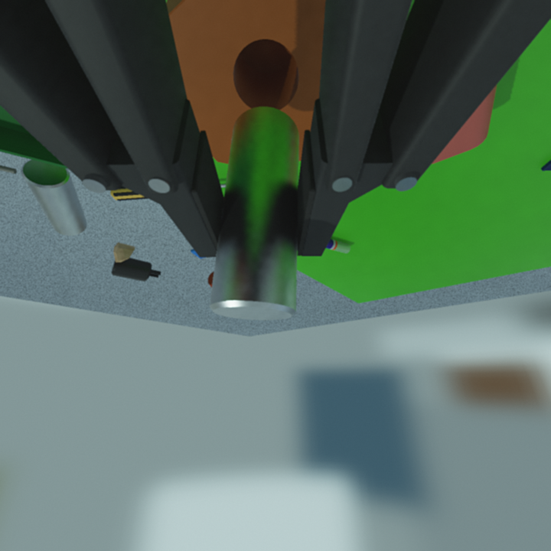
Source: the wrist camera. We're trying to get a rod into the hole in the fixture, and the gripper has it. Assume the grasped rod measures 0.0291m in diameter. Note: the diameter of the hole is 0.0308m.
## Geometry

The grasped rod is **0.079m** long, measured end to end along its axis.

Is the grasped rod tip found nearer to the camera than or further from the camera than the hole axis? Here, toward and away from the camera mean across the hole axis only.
further
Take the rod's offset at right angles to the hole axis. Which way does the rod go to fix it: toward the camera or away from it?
Toward the camera, 5.2 mm.
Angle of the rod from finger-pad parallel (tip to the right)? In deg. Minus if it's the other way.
3
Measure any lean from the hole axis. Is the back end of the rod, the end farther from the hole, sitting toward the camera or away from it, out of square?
Away from it
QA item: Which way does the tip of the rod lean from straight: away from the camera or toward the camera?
The tip leans 4° toward the camera.
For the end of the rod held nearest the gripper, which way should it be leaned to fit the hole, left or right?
right
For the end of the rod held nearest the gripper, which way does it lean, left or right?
left
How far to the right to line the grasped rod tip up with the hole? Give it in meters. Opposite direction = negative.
-0.0001
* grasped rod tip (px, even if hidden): (266, 136)
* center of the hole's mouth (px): (266, 80)
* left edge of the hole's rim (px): (233, 79)
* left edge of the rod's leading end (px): (236, 134)
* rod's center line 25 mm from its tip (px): (262, 182)
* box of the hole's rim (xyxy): [233, 39, 298, 112]
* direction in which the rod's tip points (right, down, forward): [0.05, -0.95, 0.32]
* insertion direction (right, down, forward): [-0.01, -0.92, 0.39]
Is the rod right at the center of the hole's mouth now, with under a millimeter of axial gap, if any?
no
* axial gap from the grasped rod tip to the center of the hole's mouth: 0.0308 m
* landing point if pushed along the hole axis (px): (266, 92)
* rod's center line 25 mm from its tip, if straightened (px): (266, 179)
